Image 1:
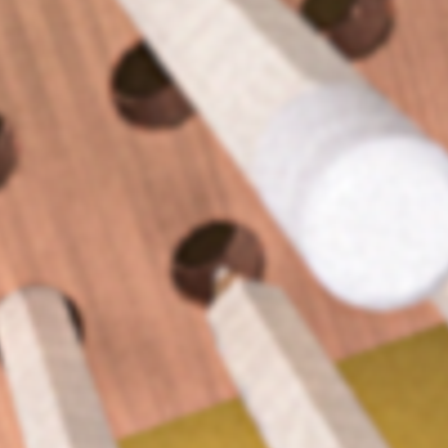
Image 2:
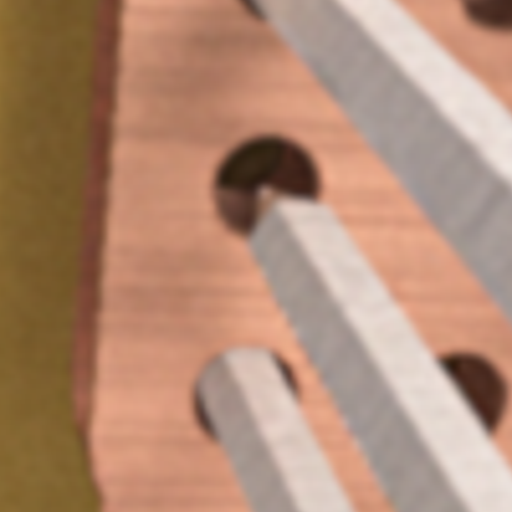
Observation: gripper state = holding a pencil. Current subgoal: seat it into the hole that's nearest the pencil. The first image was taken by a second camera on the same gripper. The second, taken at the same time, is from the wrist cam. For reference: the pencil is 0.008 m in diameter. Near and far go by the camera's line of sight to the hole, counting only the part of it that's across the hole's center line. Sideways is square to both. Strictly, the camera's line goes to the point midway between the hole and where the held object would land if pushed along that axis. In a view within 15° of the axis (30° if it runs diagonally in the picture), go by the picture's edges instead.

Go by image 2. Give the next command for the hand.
It's lined up and straight, so guide it straight in.
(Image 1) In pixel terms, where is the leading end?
(222, 274)
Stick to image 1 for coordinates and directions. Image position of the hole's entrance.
(218, 266)
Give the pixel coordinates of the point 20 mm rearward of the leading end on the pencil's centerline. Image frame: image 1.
(261, 339)
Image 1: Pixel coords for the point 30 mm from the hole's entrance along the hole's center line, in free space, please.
(278, 367)
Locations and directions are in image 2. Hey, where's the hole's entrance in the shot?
(267, 189)
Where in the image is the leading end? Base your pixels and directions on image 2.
(264, 194)
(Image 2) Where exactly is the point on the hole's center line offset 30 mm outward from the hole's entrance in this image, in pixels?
(338, 303)
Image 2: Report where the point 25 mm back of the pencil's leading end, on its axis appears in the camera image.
(323, 288)
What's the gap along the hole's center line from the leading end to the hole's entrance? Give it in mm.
1.3 mm
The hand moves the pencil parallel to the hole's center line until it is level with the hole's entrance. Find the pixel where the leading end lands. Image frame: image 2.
(262, 189)
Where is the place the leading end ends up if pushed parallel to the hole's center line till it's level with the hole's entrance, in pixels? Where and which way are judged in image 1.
(220, 270)
